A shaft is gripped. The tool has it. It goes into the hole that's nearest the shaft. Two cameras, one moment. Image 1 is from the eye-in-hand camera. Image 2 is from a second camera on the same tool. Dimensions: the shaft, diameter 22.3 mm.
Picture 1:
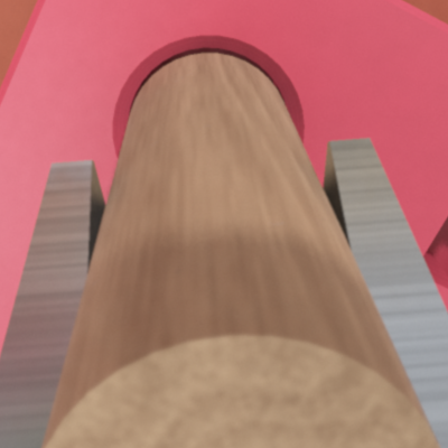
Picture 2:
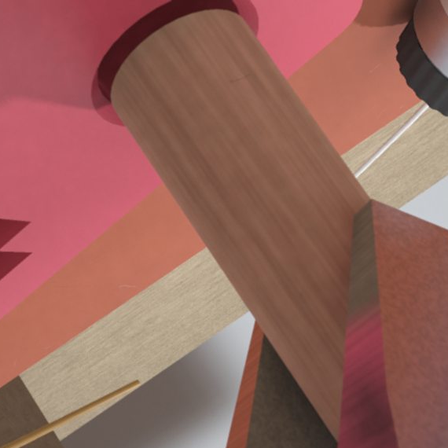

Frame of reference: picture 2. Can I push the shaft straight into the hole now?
Yes. It's lined up and straight, so guide it straight in.
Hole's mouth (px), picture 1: [208, 132]
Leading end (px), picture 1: [208, 133]
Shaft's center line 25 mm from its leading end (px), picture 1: [213, 188]
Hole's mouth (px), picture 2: [179, 64]
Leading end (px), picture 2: [183, 70]
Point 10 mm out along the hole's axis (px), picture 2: [217, 120]
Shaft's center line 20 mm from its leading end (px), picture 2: [261, 183]
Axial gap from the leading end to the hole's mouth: 1.1 mm
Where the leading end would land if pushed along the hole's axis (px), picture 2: [179, 64]
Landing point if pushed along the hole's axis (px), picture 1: [208, 132]
